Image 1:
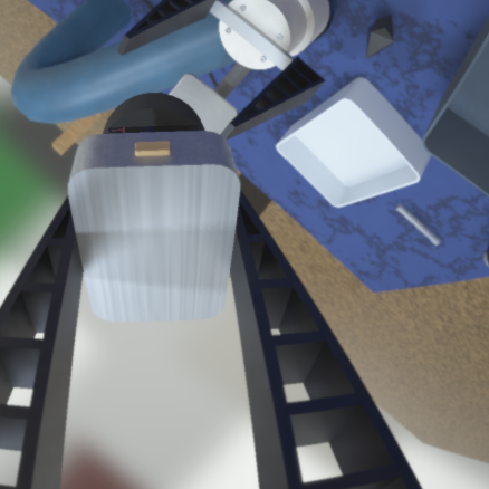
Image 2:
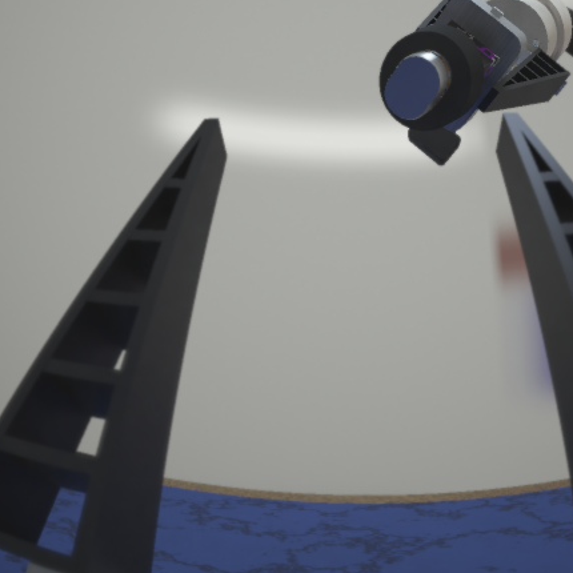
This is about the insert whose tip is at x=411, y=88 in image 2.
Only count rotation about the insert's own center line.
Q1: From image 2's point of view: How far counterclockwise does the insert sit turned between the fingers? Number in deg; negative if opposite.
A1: -0.8
